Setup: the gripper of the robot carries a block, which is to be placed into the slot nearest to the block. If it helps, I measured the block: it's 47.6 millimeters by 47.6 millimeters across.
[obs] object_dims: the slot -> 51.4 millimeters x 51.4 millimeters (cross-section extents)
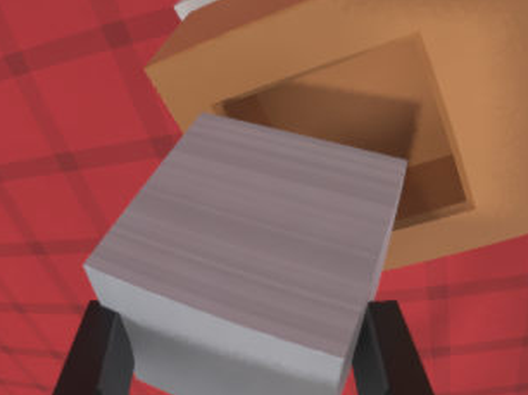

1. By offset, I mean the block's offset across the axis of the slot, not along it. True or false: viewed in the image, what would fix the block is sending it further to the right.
True
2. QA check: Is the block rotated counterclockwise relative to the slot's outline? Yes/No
No
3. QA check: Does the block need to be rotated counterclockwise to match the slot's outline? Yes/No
Yes
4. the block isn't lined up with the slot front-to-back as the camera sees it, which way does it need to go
forward, toward the camera
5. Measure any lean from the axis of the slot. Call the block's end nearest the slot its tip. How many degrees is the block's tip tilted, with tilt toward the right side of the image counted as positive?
13°
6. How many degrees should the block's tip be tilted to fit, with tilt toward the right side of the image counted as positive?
-13°
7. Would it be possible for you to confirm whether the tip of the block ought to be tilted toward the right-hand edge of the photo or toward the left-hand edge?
It ought to be tilted toward the left-hand edge.
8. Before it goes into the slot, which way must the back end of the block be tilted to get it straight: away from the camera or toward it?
The back end must be tilted 7° toward the camera.
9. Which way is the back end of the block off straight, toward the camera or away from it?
Away from the camera, by 7°.
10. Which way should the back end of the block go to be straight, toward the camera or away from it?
Toward the camera, by 7°.
